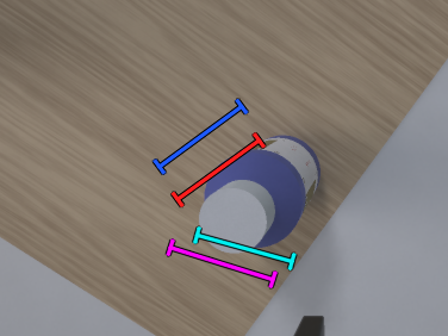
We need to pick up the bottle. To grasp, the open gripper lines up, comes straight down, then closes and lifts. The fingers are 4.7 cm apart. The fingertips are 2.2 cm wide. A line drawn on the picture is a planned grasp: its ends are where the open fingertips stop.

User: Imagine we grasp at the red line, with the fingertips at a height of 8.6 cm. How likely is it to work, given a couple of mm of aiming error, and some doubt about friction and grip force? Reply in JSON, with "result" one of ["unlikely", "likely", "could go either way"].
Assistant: {"result": "unlikely"}
